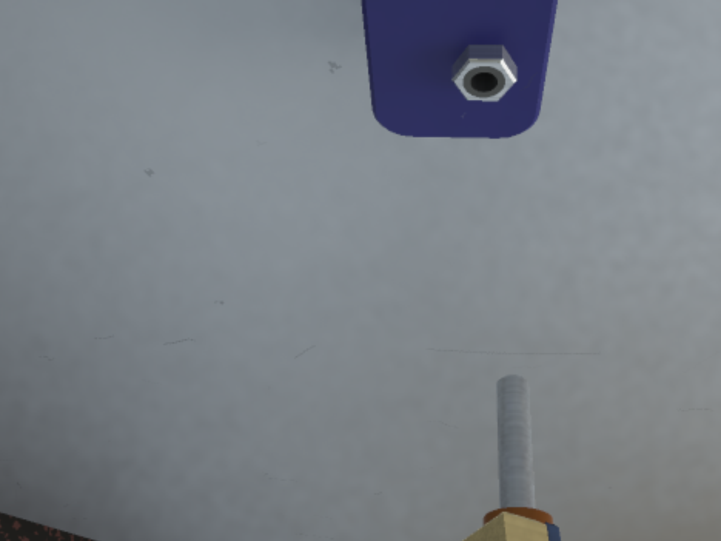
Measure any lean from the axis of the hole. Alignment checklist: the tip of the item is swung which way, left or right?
left
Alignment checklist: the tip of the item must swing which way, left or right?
right
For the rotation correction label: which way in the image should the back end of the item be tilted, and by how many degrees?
Left, 1.8°
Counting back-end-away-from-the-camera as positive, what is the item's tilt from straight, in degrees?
-5.8 degrees
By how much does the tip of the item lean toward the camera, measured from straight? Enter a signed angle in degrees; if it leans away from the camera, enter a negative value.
-5.8°
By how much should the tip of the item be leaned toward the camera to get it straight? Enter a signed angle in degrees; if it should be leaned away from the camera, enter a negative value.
5.8°
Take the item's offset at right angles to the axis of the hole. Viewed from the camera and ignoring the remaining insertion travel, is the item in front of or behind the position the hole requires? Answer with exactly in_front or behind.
in_front
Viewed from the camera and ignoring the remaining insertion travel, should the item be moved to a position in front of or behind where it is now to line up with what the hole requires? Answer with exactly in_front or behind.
behind
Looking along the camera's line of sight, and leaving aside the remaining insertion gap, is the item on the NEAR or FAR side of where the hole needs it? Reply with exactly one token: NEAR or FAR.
NEAR
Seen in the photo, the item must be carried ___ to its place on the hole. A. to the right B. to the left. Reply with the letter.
B
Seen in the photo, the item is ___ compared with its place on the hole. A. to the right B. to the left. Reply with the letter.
A
